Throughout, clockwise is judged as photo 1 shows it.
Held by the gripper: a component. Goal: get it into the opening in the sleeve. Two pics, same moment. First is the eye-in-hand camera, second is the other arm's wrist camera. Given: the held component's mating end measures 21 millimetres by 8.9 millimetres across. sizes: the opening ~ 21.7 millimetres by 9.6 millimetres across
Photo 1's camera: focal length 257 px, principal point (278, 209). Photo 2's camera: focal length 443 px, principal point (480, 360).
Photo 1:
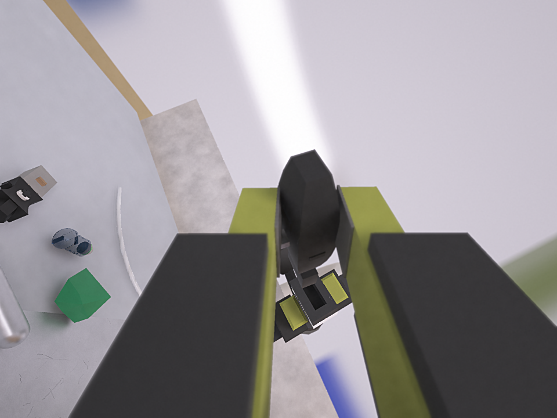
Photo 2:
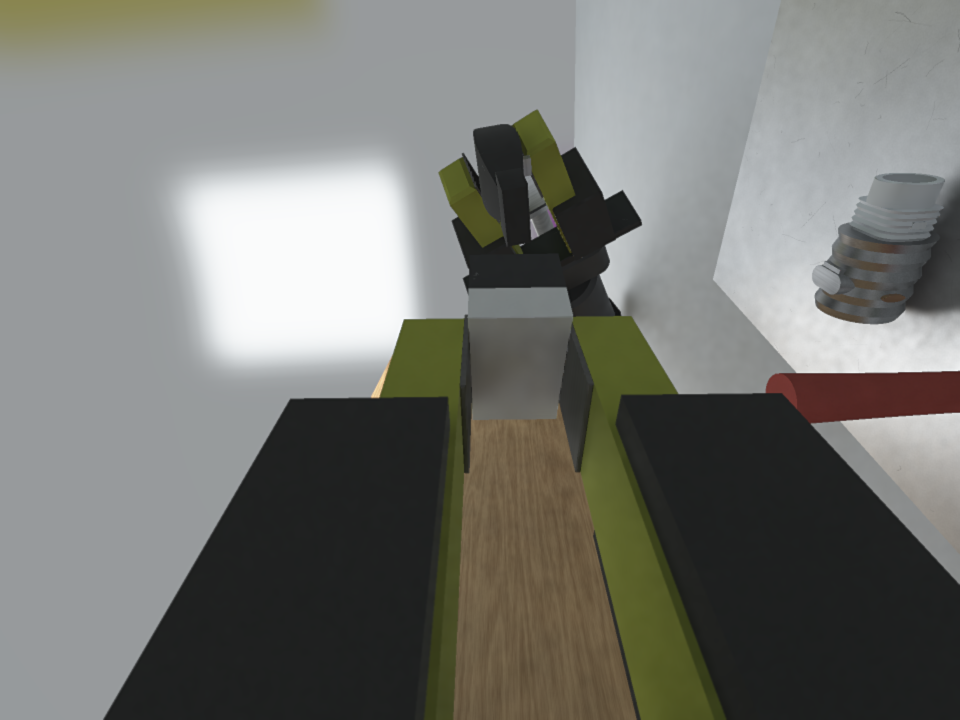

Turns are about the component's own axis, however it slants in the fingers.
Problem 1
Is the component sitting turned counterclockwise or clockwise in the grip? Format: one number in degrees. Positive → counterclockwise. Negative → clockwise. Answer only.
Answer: 22
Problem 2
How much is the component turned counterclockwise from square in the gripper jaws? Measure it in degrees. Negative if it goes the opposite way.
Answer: 22
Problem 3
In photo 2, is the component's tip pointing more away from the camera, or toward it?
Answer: toward
